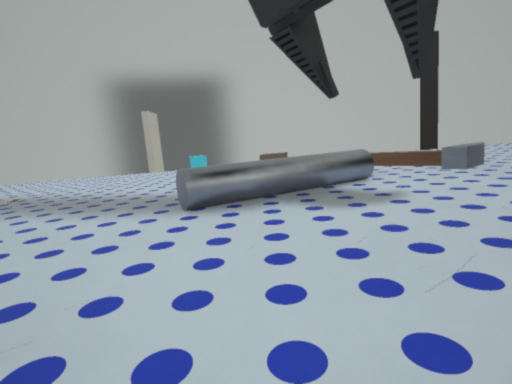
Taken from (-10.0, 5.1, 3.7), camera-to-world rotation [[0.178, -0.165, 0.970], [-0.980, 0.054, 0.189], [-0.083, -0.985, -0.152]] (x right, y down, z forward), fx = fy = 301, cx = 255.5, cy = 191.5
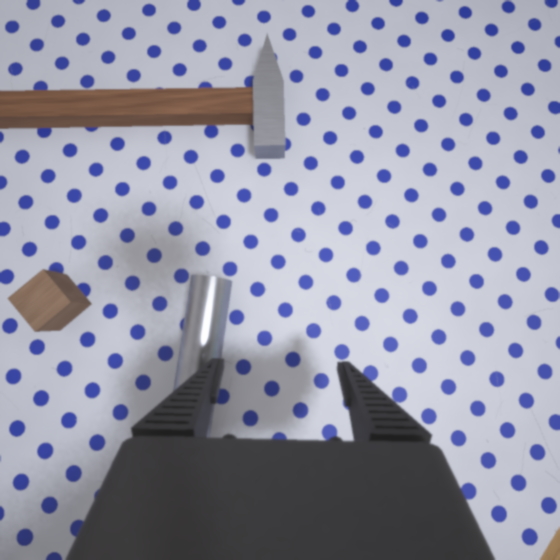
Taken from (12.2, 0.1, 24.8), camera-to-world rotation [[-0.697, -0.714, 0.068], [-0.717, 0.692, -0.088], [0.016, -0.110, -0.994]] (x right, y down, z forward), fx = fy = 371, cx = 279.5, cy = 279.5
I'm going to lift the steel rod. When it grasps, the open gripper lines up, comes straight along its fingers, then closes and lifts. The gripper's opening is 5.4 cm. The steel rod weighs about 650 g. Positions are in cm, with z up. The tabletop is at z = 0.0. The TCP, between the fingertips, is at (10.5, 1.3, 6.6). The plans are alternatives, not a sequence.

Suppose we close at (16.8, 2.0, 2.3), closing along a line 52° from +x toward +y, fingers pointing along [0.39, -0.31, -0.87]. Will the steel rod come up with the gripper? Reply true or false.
false

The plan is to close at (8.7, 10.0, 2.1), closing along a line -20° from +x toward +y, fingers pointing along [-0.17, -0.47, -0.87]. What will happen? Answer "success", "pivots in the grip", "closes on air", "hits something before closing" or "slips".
hits something before closing

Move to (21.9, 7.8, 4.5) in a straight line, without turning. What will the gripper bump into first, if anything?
Nothing
